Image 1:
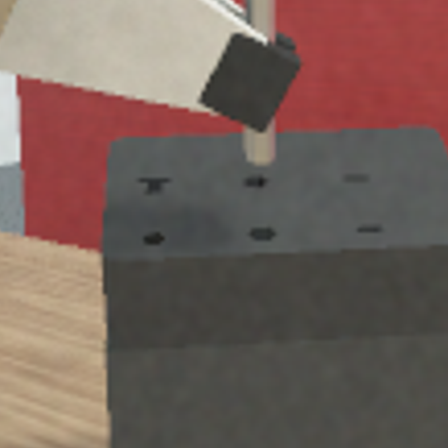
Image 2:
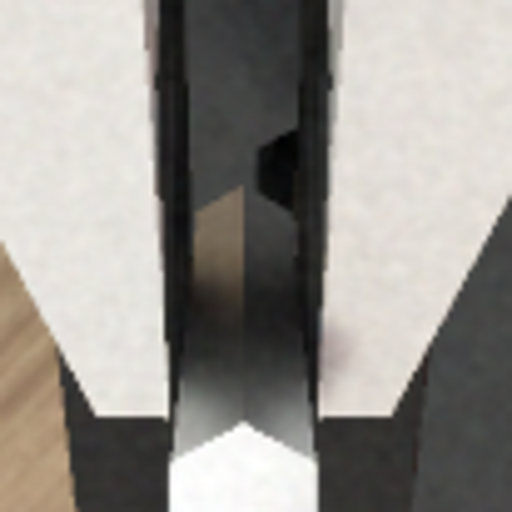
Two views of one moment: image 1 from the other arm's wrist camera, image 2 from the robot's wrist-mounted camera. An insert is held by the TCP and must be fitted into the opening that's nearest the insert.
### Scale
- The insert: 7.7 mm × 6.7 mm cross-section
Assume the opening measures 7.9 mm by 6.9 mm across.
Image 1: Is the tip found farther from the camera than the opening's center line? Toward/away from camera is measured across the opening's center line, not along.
No
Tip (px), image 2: (243, 237)
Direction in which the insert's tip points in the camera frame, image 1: [-0.01, 0.93, 0.36]
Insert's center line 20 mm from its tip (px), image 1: (260, 83)
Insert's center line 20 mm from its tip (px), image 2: (243, 322)
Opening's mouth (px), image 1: (262, 234)
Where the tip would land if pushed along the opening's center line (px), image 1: (261, 238)
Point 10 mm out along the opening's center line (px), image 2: (286, 201)
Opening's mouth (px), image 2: (295, 174)
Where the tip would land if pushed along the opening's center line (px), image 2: (269, 166)
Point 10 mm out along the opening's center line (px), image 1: (262, 200)
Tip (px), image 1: (260, 158)
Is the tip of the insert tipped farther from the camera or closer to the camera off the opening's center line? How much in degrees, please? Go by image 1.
5° closer
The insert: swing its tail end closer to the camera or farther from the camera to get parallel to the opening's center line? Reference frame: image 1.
Closer
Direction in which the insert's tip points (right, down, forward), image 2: [0.00, -0.31, 0.95]
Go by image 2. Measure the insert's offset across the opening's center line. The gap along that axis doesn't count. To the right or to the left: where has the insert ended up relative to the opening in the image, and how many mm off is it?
To the left, 2.2 mm
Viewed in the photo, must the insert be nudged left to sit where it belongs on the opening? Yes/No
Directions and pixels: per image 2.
No
